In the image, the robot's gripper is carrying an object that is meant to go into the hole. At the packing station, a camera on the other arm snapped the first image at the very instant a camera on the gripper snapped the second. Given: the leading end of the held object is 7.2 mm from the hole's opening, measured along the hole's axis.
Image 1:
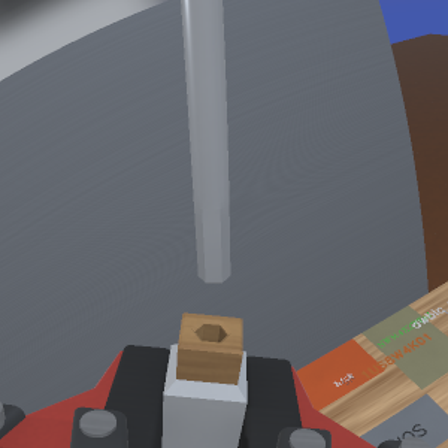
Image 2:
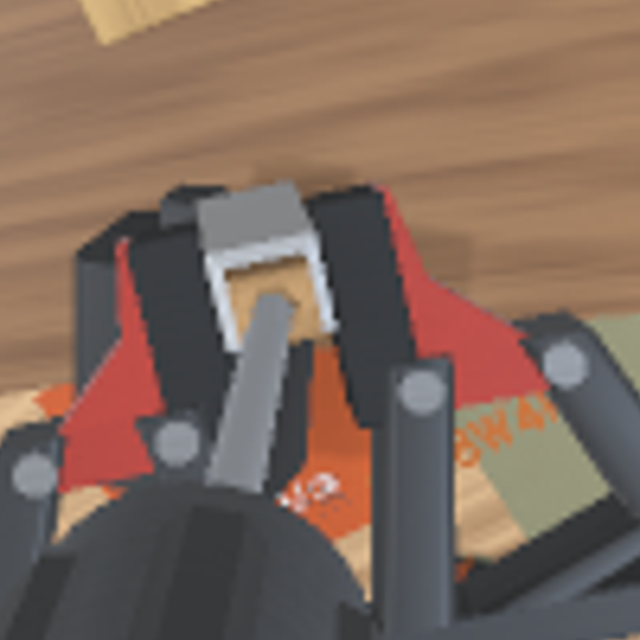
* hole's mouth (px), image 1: (211, 330)
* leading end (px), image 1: (214, 277)
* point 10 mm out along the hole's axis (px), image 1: (219, 264)
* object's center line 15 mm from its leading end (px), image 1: (209, 162)
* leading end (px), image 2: (273, 311)
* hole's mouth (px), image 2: (275, 309)
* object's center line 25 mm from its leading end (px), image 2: (256, 386)
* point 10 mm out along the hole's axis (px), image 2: (282, 333)
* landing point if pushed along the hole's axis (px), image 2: (268, 294)
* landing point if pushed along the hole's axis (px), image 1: (209, 323)
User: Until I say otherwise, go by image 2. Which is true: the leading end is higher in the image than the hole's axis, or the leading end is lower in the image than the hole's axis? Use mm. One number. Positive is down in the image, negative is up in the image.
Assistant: -1.5
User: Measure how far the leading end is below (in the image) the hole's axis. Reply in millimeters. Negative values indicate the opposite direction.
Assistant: -1.5
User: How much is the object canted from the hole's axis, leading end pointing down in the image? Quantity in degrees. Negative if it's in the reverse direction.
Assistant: -1
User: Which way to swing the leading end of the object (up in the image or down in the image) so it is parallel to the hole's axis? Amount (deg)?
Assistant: 1° down
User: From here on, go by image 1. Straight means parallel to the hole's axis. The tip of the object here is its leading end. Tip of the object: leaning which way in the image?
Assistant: Right
